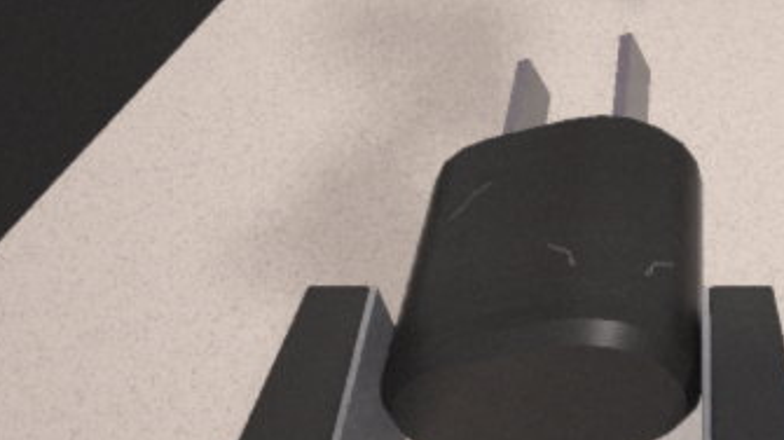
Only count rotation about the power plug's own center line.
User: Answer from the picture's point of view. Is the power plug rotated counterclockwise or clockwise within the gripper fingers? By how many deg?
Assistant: 18 deg counterclockwise
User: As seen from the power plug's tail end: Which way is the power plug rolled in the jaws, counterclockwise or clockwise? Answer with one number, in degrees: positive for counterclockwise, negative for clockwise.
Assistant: 18
